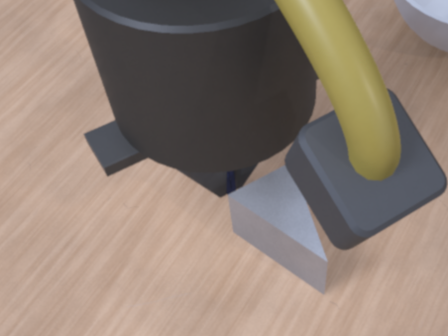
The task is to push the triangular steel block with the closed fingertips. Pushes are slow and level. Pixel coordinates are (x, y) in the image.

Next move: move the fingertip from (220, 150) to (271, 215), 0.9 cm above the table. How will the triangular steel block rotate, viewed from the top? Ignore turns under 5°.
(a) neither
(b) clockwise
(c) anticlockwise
a

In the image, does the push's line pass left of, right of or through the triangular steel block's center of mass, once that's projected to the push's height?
Through it

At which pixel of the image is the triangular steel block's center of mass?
(281, 223)

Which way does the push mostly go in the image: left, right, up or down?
down
